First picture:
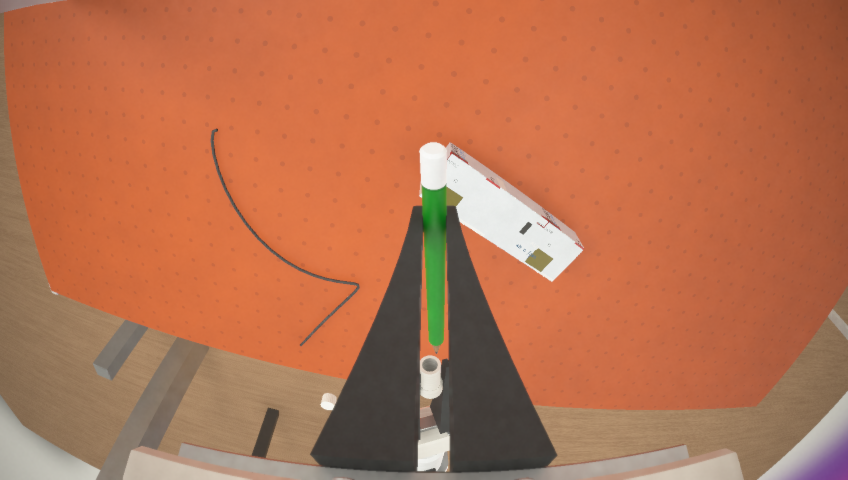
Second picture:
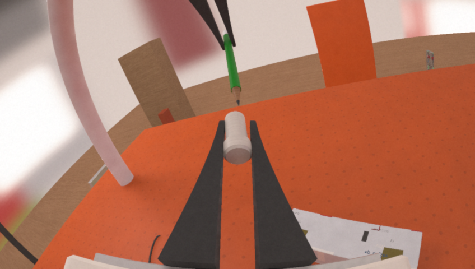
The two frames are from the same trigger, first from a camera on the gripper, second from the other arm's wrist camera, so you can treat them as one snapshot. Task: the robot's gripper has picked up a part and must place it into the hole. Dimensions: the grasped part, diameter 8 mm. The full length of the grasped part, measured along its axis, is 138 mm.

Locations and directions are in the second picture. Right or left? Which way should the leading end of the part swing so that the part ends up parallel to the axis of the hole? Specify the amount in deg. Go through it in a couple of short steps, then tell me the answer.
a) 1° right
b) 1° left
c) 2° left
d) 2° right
Leading end at [238, 105]
50 mm back along its center line: [232, 68]
If it were straight, that would be at [234, 73]
The difference has a component of 2.0 px left
At about 1.14 px/mm, that's 2.0 / 1.14 = 1.8 mm
Its tail end leans asin(1.8 / 50) = 2° that way, so its leading end points right
Answer: c
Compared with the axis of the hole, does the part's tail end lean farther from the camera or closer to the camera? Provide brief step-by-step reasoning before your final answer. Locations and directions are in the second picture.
Leading end at [238, 105]
50 mm back along its center line: [232, 68]
If it were straight, that would be at [234, 73]
The difference has a component of 4.8 px closer to the camera
At about 1.02 px/mm, that's 4.8 / 1.02 = 4.7 mm
Its tail end leans asin(4.7 / 50) = 5° that way, so its leading end points farther from the camera
Answer: Closer
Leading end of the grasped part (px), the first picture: [436, 353]
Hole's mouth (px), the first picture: [429, 364]
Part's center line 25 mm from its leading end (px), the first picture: [436, 332]
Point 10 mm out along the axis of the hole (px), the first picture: [429, 356]
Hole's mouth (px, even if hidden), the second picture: [234, 119]
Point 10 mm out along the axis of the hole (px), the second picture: [234, 110]
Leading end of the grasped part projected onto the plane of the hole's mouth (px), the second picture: [240, 117]
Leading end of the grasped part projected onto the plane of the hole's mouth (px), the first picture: [436, 365]
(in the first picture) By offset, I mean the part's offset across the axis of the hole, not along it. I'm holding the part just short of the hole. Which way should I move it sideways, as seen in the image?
Left.
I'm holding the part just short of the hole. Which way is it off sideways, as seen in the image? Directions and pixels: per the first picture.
Right.
